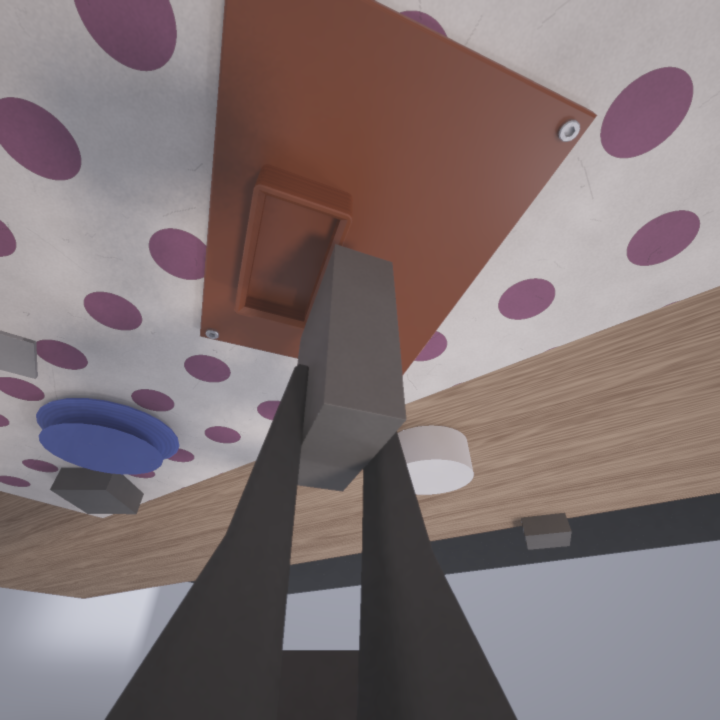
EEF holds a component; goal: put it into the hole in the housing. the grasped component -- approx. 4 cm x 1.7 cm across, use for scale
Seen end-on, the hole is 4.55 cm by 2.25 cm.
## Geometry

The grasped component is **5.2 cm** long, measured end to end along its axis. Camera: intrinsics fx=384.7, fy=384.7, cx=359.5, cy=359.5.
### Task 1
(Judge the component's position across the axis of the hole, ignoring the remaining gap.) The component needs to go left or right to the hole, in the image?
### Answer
Left

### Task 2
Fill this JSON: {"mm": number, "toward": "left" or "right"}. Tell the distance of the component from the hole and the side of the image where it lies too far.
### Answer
{"mm": 18.8, "toward": "right"}
